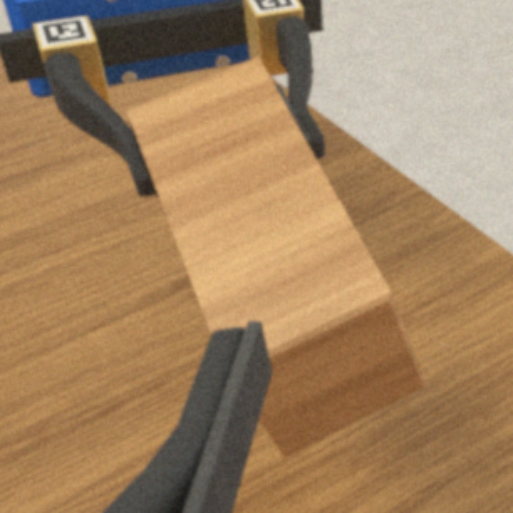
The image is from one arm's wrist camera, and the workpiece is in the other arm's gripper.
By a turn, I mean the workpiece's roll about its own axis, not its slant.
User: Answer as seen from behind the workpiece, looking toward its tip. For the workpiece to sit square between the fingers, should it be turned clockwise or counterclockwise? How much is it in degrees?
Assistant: 15 degrees counterclockwise
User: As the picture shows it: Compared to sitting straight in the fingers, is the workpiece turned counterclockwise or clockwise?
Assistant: counterclockwise
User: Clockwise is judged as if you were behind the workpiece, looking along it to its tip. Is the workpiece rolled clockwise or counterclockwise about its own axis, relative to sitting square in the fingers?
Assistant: clockwise
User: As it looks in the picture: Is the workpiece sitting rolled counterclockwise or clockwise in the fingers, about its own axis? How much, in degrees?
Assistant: 15 degrees counterclockwise
